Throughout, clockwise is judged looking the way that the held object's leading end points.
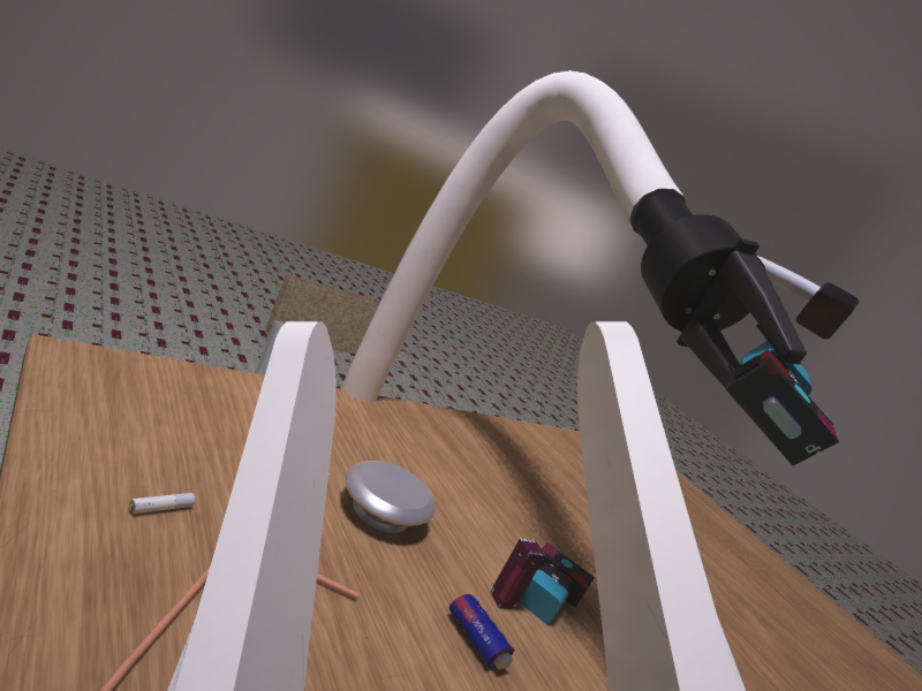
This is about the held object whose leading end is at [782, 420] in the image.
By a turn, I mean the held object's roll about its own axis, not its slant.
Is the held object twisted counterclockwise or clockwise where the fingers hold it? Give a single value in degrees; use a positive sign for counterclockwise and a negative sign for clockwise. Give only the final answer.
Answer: 23.3
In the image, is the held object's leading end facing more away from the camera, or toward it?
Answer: toward
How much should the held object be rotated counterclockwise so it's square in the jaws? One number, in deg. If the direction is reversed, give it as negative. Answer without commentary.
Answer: -23.3
